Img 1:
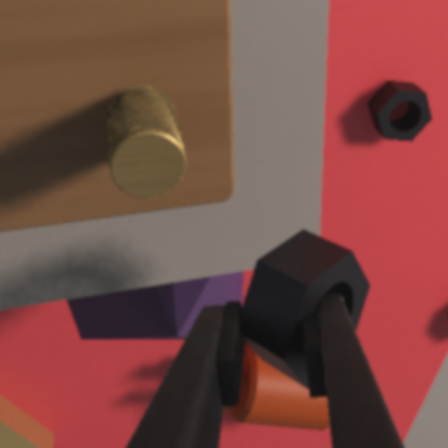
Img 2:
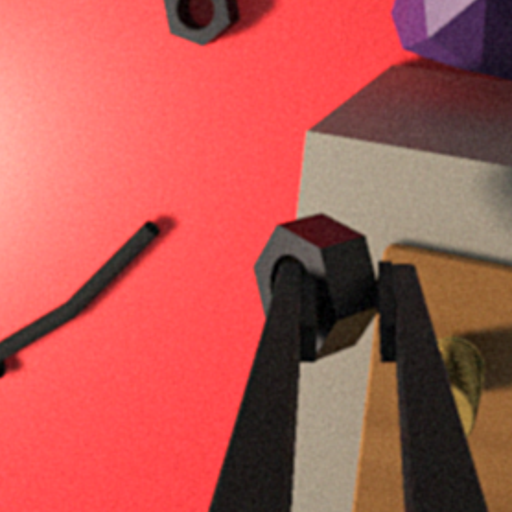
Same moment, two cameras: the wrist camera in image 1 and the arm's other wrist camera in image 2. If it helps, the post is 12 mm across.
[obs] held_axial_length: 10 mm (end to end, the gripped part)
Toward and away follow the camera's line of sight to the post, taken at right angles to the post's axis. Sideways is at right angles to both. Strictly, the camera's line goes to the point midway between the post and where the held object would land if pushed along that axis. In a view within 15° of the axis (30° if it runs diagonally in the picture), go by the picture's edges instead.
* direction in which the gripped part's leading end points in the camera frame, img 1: [-0.76, -0.21, 0.62]
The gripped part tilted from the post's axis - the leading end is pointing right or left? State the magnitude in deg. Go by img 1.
left, 34°
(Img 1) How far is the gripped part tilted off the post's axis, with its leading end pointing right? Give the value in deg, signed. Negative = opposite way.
-34
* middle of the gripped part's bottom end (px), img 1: [281, 293]
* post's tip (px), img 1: [149, 166]
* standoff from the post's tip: 0.0062 m
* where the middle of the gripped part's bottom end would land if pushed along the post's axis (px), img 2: [348, 264]
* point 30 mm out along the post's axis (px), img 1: [168, 298]
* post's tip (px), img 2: [441, 415]
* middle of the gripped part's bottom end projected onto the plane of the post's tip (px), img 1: [272, 269]
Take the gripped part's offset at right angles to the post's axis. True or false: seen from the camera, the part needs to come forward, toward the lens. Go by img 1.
True
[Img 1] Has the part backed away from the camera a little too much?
Yes
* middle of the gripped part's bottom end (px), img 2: [339, 277]
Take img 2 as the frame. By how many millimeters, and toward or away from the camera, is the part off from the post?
16.6 mm toward the camera.
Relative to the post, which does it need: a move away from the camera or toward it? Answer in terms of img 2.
away
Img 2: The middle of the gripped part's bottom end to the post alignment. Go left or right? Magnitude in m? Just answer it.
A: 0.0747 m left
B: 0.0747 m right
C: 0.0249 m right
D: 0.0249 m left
C
